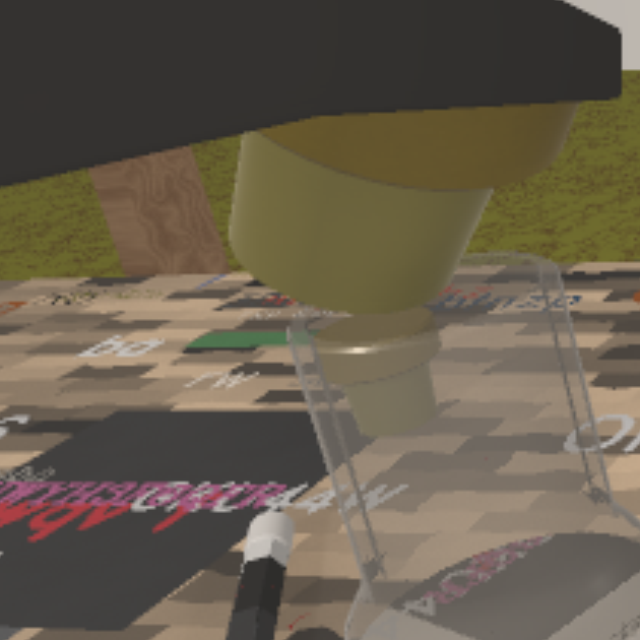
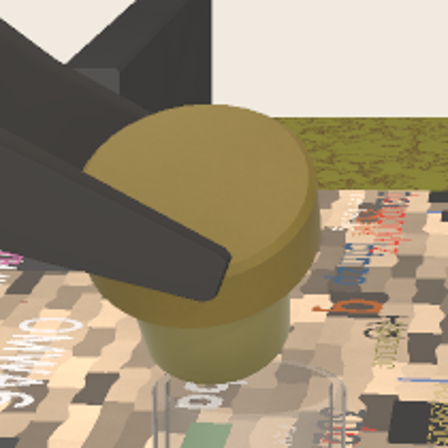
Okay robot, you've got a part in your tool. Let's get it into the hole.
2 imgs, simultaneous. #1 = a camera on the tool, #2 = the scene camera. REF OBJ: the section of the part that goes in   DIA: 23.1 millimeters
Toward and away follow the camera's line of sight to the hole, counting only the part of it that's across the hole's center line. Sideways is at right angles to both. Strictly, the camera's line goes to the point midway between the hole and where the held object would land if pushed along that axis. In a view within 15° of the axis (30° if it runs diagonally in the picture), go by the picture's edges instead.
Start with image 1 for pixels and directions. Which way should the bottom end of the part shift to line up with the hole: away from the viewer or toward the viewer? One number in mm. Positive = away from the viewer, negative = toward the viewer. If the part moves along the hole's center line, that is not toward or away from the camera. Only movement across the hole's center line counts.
1.5
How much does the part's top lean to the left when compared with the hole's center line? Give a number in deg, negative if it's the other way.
-24
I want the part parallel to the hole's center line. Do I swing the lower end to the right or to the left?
Right
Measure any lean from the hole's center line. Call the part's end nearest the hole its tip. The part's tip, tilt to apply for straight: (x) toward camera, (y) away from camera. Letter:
x
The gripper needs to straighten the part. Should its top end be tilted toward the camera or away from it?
away
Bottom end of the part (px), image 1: (346, 247)
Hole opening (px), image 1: (426, 295)
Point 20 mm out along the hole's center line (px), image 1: (377, 116)
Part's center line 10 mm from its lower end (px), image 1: (370, 169)
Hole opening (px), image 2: (248, 386)
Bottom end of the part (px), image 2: (216, 327)
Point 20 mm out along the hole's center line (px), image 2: (249, 250)
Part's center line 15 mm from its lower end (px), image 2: (204, 258)
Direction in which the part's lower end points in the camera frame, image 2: [0.22, 0.59, 0.77]
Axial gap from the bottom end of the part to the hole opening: 7.6 mm
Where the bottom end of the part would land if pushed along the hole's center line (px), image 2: (216, 377)
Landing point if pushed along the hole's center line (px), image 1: (365, 315)
